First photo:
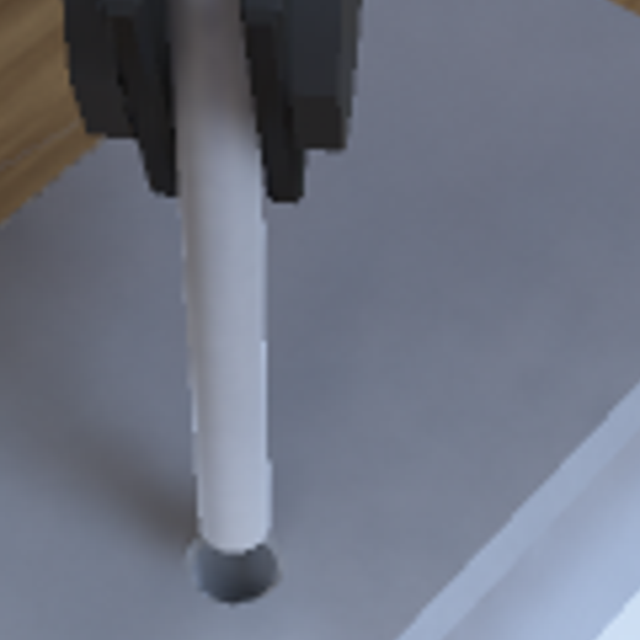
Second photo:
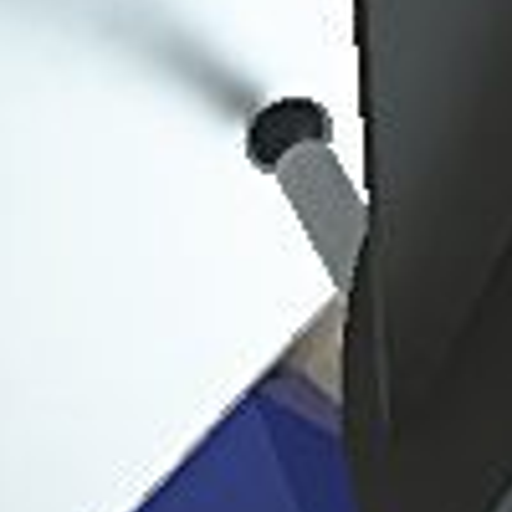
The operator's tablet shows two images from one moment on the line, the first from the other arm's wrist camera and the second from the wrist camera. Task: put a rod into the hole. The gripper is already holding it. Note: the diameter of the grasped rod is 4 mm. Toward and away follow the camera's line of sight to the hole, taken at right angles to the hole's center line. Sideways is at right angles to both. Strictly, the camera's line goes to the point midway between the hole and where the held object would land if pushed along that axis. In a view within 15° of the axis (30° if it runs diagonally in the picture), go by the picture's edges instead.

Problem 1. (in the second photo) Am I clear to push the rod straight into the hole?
Yes. It's lined up and straight, so guide it straight in.
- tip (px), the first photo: x=234, y=524
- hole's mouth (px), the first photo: x=234, y=563
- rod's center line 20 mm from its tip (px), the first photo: x=224, y=284
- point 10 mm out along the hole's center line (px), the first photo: x=230, y=456
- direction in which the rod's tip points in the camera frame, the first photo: [0.00, 0.56, 0.83]
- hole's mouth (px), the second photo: x=288, y=136
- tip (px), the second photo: x=306, y=168
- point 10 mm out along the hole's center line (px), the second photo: x=330, y=208
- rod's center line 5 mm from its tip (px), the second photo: x=327, y=204
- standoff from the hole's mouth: 4.1 mm
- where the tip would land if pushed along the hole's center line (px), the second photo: x=289, y=139
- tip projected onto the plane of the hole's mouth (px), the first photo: x=236, y=566

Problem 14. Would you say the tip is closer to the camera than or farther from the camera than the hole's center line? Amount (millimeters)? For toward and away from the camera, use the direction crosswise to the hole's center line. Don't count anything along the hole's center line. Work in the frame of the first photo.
0.2 mm closer

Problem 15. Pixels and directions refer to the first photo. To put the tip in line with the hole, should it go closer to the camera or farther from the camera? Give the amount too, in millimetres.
0.2 mm farther
